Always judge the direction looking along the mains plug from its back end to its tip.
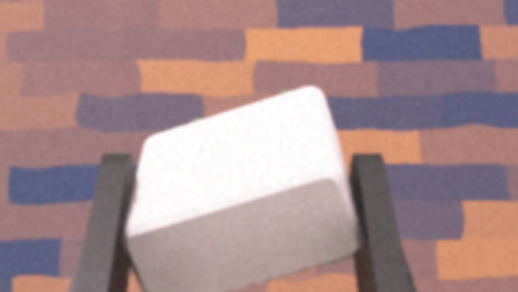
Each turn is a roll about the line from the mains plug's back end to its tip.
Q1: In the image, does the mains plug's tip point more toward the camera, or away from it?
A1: Away
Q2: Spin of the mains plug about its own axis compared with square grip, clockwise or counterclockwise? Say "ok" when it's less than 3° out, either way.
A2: Counterclockwise
